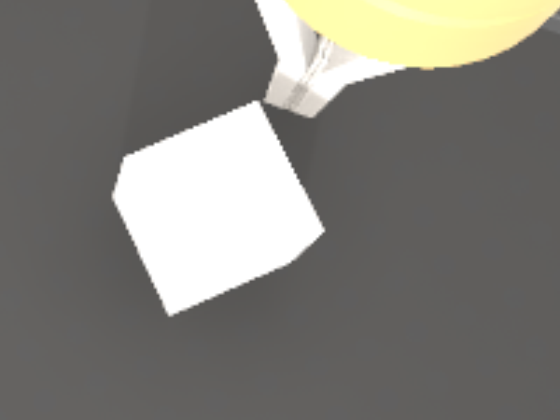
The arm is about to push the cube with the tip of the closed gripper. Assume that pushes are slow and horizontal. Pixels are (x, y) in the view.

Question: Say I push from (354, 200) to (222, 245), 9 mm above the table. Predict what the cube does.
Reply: It slides, and turns clockwise by about 25° (seen from above).

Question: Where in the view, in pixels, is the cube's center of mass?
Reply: (211, 212)
